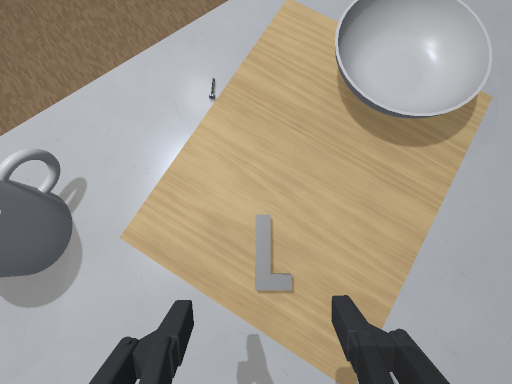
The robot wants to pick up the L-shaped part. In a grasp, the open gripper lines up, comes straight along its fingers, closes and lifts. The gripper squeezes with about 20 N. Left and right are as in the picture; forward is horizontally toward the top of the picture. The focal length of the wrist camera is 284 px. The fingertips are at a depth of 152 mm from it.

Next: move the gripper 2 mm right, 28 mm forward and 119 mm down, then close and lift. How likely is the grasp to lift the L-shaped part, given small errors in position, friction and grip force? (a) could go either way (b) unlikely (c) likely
c

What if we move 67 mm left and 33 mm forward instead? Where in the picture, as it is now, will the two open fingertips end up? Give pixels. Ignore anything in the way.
(78, 250) and (209, 246)

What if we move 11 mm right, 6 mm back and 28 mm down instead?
(221, 314) and (338, 310)

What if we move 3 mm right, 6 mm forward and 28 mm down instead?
(209, 293) and (325, 290)

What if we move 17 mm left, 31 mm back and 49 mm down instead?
(183, 346) and (291, 343)

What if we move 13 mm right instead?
(217, 312) and (355, 308)

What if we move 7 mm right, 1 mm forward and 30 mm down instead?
(214, 302) and (330, 298)

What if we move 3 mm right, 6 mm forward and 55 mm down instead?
(214, 289) and (316, 286)

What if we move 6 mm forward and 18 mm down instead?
(200, 296) and (323, 292)
